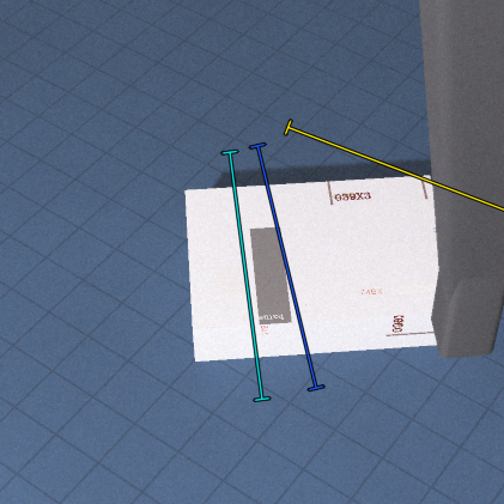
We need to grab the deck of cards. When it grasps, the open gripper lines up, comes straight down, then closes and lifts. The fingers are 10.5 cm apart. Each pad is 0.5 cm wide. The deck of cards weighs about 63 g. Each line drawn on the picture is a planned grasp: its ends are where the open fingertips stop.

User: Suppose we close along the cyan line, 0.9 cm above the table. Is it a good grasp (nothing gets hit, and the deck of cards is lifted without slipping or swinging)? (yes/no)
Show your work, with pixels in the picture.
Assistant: Open fingertips: (229, 152) and (262, 399)
Way in: clear.
The fingers overlap it by 0.8 cm from their tips.
Width at the pads: 5.8 cm
Once gripped, the pads press on it head-on.
Weight: about 63 g
Center of mass: (317, 264), 2.3 cm horizontally from the middle of where it's gripped
The pads can hold that.
Answer: yes
